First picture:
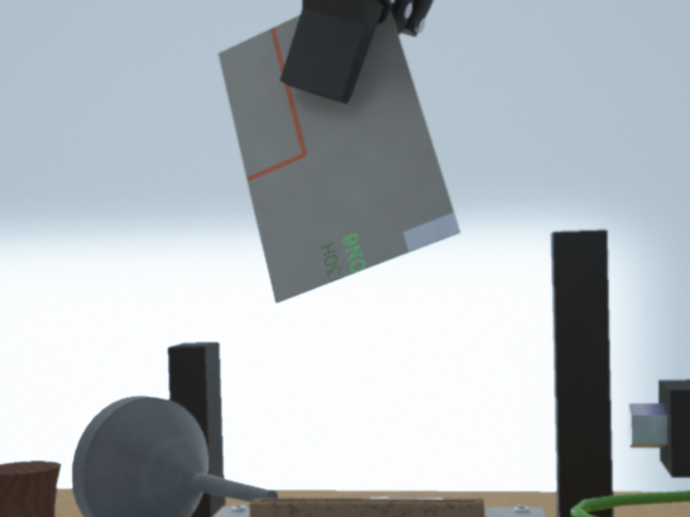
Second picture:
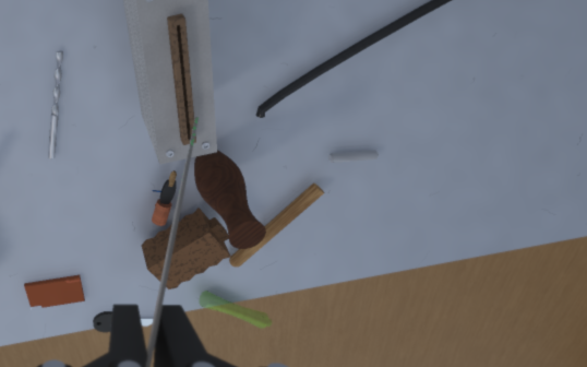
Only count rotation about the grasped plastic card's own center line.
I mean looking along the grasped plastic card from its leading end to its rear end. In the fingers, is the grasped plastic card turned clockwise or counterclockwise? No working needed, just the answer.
Clockwise

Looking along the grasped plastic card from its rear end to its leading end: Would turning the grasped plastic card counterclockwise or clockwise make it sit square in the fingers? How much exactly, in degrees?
2° clockwise

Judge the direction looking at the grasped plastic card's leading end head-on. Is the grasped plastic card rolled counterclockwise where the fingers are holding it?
No
